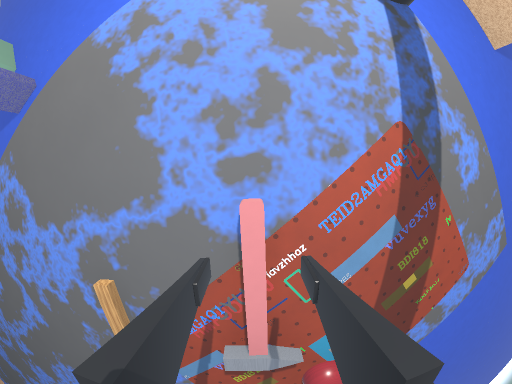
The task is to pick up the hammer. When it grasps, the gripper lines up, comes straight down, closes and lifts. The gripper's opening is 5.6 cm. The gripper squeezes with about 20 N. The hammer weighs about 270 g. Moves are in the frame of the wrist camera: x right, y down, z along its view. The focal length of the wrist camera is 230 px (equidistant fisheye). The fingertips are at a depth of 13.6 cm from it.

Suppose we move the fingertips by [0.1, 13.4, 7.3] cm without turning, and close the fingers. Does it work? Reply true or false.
false
